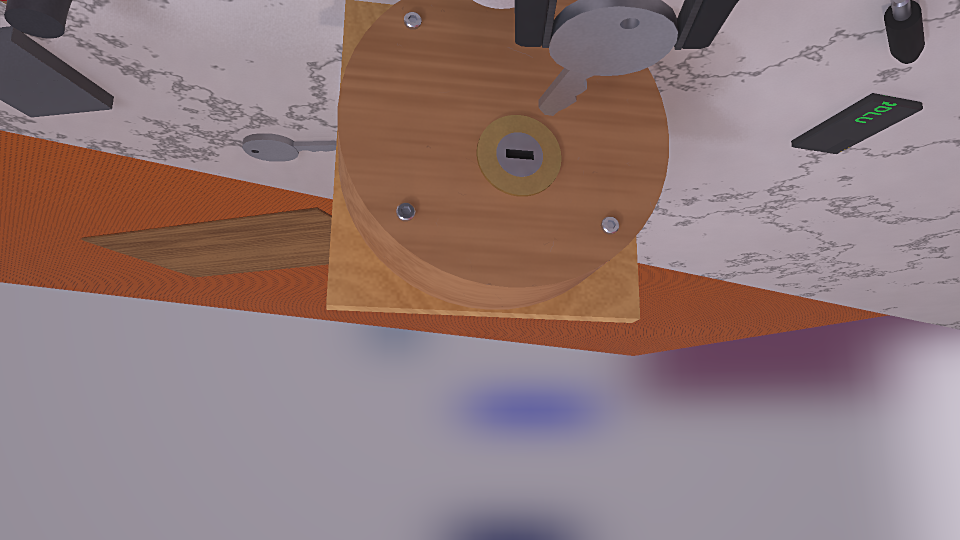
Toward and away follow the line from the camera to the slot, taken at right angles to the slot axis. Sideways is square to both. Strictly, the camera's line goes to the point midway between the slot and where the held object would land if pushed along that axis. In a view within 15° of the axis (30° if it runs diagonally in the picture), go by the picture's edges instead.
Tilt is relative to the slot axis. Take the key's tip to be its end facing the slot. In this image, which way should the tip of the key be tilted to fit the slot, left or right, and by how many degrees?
Right, 6 degrees

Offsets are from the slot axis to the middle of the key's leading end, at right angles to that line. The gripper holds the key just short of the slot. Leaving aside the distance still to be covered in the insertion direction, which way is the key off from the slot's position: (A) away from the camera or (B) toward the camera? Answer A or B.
A

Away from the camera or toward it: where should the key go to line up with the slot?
Toward it

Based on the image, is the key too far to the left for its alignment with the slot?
No
